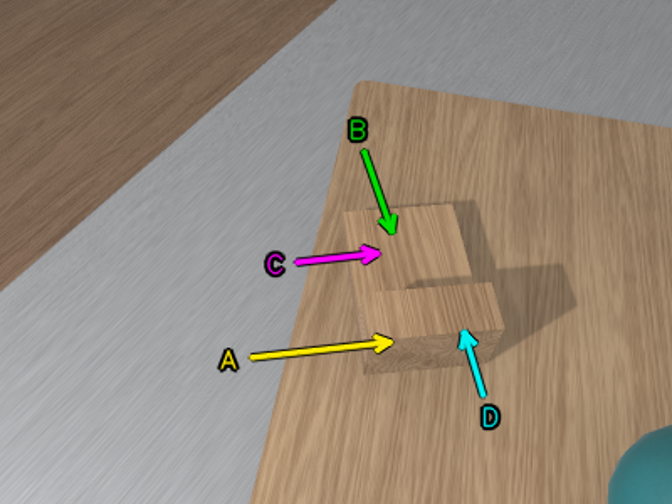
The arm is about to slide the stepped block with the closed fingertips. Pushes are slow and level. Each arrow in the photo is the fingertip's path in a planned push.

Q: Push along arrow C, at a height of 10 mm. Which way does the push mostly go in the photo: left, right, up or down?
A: right

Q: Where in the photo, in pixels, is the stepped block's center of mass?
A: (416, 296)

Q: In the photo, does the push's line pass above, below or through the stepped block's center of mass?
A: Above it

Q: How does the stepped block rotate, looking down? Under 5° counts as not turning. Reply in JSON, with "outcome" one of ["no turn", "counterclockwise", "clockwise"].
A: {"outcome": "clockwise"}
